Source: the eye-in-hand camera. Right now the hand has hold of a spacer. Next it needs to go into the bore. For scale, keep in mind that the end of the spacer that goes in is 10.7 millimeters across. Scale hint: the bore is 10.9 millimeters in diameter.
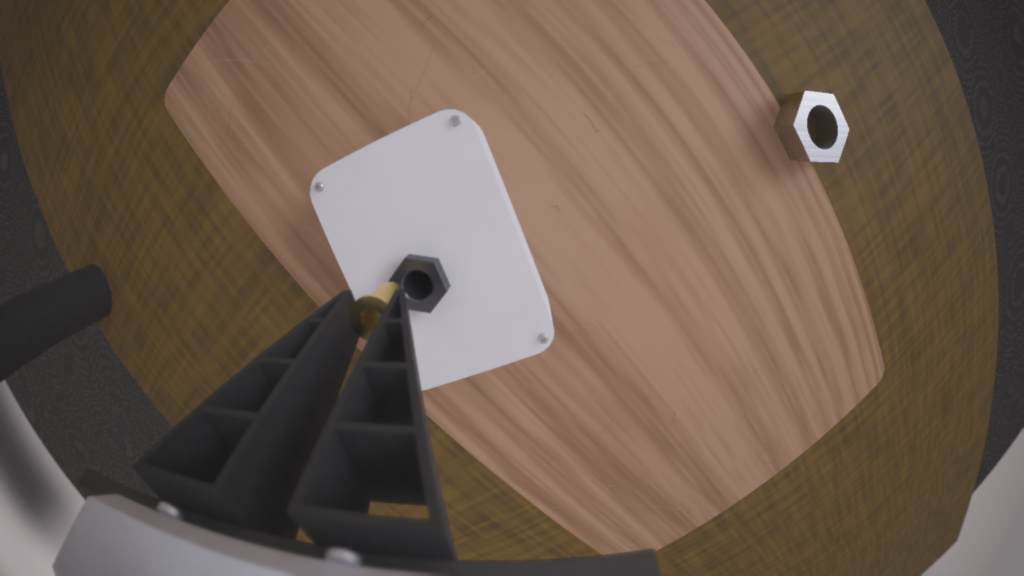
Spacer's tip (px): (390, 296)
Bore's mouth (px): (417, 286)
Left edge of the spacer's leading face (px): (376, 296)
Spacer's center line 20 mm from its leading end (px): (373, 317)
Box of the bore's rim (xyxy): [402, 271, 432, 300]
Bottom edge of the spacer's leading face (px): (392, 311)
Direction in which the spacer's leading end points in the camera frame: [-0.01, -0.29, 0.96]
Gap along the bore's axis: 8.2 mm
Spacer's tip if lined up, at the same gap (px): (411, 293)
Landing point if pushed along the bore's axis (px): (397, 289)
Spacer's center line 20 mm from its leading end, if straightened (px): (371, 318)

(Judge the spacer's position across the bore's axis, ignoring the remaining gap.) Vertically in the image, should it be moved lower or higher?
Higher
